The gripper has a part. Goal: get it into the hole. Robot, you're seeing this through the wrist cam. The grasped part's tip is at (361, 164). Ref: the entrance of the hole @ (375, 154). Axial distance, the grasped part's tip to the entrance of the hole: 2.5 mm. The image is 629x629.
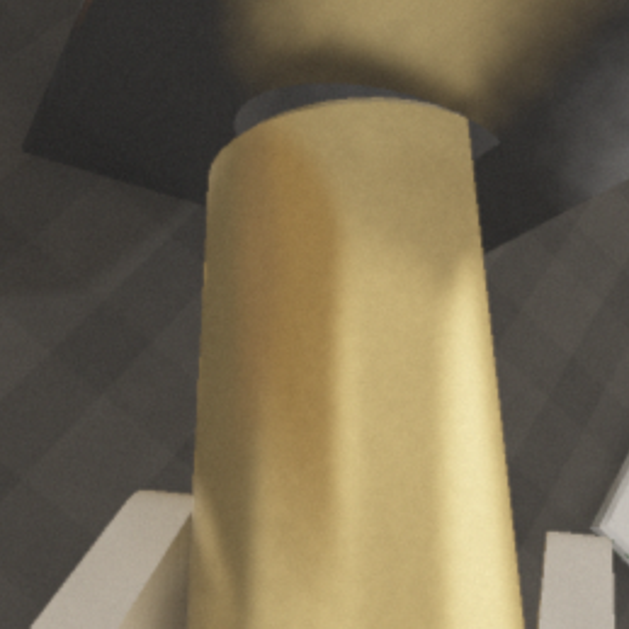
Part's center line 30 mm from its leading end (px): (376, 514)
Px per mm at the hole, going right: 10.5
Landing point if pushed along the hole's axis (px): (367, 140)

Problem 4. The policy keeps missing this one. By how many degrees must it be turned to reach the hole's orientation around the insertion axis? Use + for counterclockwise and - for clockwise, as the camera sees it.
-15°

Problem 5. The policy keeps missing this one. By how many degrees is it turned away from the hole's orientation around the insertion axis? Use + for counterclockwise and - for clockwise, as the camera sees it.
15°

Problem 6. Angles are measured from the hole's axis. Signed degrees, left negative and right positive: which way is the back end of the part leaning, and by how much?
+14°

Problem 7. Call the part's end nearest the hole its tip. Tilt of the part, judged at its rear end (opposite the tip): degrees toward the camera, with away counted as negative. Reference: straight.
5°

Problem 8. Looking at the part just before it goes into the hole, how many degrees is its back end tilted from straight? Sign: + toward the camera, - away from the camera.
+5°

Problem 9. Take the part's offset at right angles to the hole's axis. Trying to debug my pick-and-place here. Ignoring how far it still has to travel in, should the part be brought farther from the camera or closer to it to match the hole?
Farther

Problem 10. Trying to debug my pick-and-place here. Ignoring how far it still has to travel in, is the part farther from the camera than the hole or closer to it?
Closer
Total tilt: 14 degrees
